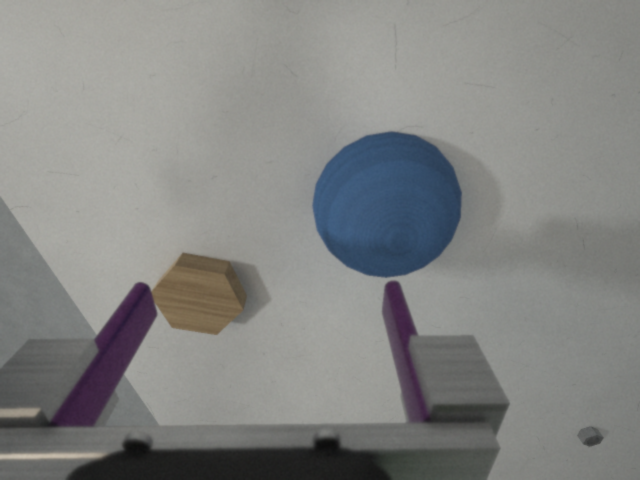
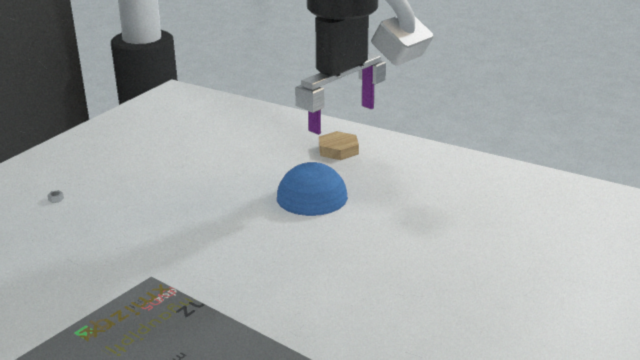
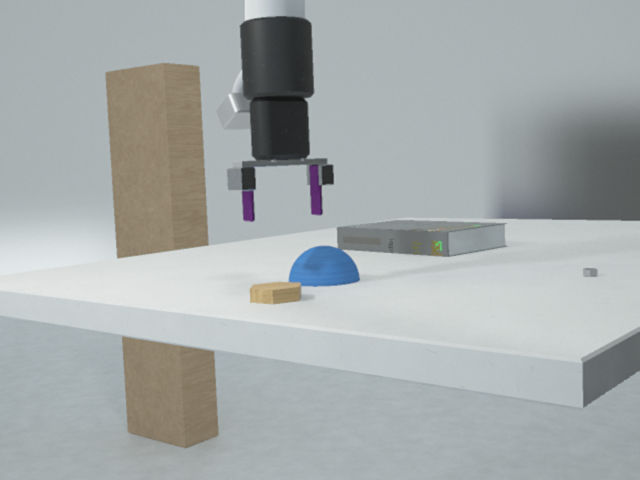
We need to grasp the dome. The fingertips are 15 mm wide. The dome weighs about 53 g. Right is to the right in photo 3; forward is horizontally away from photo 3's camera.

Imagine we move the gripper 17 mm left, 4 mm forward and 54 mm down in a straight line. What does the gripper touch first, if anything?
The dome
